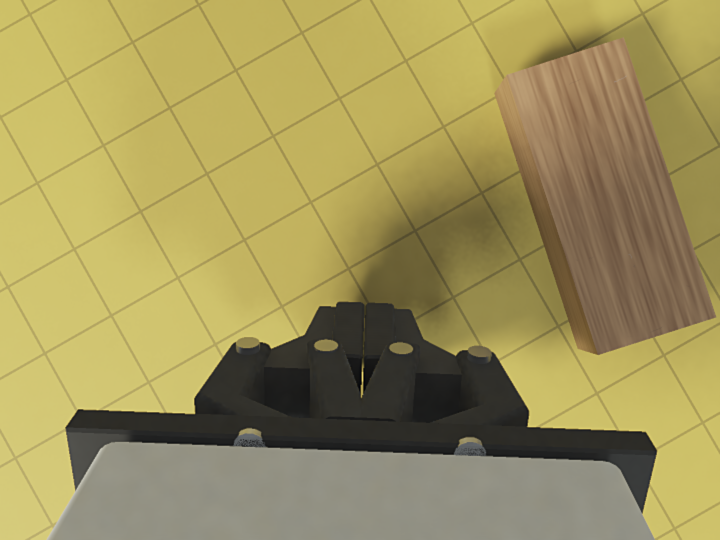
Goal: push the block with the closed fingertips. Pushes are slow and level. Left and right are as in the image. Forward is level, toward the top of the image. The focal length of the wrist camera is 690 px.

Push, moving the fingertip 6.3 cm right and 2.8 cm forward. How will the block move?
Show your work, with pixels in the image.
The push goes from (363, 342) to (635, 220).
In the image, it goes mostly right.
The center of mass is at (599, 199).
The push's line passes below the center of mass.
Pushing right, below the center of mass, turns it counterclockwise.
Answer: It slides, and turns counterclockwise by about 50° (seen from above).

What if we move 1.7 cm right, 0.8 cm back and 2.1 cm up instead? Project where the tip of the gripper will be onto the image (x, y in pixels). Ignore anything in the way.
(447, 392)

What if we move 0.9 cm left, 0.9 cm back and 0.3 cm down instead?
(326, 379)

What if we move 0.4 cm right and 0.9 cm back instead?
(379, 379)
